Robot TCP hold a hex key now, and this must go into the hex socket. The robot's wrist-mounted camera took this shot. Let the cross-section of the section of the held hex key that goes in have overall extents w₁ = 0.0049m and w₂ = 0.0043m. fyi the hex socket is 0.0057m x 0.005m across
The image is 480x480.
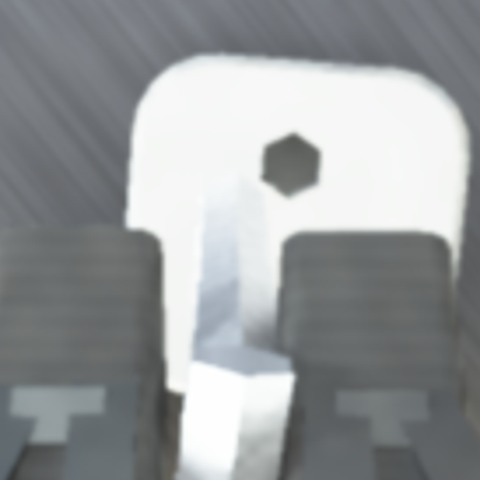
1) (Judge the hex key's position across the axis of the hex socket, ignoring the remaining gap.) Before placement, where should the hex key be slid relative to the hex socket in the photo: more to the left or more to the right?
It should be slid more to the right.
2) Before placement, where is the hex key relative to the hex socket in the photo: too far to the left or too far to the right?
It's too far to the left.
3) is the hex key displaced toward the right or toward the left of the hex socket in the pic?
toward the left
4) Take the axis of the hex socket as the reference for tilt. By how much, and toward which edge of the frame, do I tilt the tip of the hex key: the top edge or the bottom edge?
7° toward the bottom edge
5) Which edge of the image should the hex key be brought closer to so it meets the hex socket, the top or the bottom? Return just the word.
top
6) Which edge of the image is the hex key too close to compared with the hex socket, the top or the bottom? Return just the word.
bottom
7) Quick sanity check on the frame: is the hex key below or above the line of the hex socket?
Below
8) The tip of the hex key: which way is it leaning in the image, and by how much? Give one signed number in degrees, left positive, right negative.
2°
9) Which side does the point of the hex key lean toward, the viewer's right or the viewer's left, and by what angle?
The viewer's left, 2°
